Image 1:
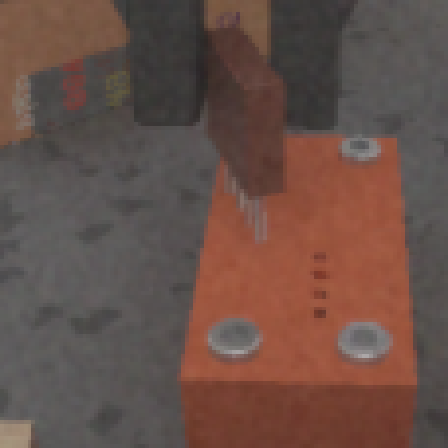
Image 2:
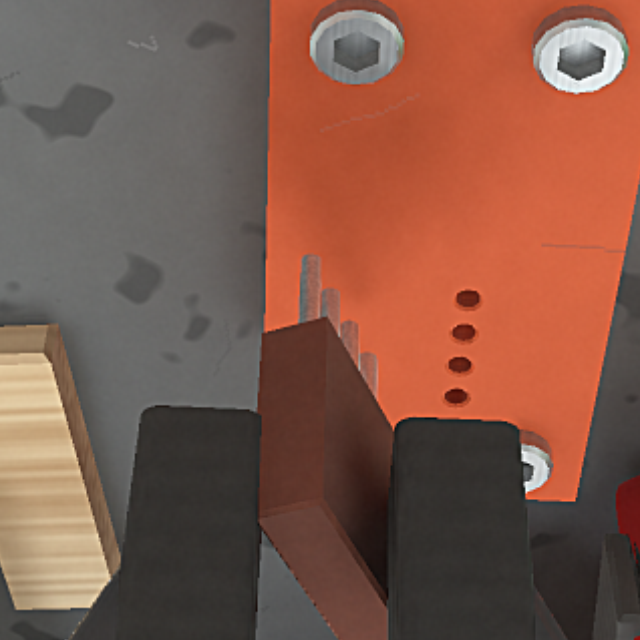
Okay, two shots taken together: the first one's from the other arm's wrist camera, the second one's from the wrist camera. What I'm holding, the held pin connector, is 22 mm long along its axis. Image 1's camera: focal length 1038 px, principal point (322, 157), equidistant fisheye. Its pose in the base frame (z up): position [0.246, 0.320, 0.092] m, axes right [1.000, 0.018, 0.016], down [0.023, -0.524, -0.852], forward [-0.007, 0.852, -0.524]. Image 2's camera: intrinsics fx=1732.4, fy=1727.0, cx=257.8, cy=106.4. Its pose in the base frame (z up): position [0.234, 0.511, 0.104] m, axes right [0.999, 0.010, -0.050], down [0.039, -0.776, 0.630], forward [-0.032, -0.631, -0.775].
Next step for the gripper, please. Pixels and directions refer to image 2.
Roll the held pin connector 24° clockwise, as seen from its rear end. Move the held pin connector 9 mm right and 9 mm away from the camera. Then slide it straight in.
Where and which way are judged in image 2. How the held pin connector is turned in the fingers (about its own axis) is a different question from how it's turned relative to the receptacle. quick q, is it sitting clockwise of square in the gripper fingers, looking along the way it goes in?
no
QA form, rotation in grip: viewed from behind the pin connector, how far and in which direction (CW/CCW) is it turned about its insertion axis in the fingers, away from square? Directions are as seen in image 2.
24° CCW
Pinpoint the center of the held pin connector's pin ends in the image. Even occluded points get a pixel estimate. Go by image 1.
(246, 215)
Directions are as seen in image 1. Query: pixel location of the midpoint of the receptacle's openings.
(320, 283)
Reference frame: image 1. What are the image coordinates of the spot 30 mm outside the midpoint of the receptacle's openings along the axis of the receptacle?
(324, 53)
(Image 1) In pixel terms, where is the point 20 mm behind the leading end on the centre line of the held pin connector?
(241, 70)
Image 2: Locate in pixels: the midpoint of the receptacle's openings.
(461, 350)
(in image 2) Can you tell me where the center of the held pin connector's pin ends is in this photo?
(339, 310)
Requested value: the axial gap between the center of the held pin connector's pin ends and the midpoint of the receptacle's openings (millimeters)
4 mm
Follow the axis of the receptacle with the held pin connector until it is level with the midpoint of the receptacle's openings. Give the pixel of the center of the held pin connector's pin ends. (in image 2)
(340, 269)
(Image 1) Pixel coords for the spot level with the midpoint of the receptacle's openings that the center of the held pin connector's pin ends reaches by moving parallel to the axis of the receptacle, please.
(247, 242)
